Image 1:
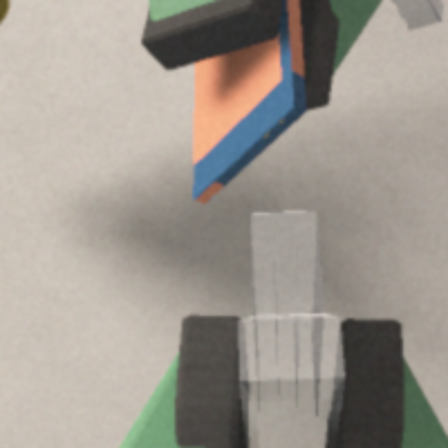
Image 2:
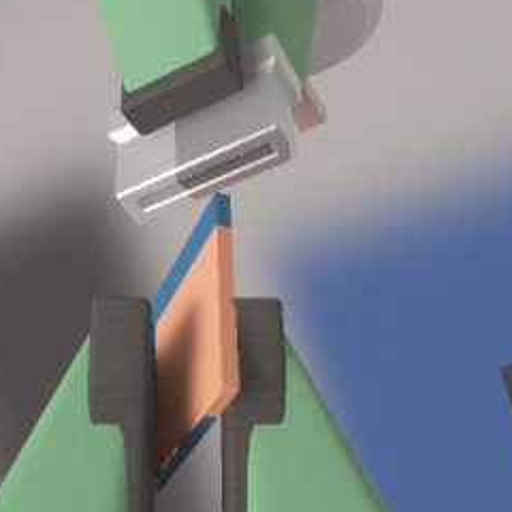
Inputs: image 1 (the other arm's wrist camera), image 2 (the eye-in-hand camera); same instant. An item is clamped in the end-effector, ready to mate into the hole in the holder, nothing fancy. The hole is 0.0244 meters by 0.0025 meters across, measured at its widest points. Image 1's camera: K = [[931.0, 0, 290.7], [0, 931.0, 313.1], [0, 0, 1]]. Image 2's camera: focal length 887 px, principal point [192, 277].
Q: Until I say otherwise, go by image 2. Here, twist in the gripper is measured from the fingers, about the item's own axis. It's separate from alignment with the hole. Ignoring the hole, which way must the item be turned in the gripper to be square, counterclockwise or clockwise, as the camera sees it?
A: It must be turned counterclockwise in the gripper.

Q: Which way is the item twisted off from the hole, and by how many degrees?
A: Counterclockwise, 38°

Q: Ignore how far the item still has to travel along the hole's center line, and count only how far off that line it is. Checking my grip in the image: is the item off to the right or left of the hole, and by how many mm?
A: Left, 2.5 mm

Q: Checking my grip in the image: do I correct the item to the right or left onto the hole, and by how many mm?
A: Right, 2.5 mm

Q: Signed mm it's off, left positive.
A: 2.5 mm

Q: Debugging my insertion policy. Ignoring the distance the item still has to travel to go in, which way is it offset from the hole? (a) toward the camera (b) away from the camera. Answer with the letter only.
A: a
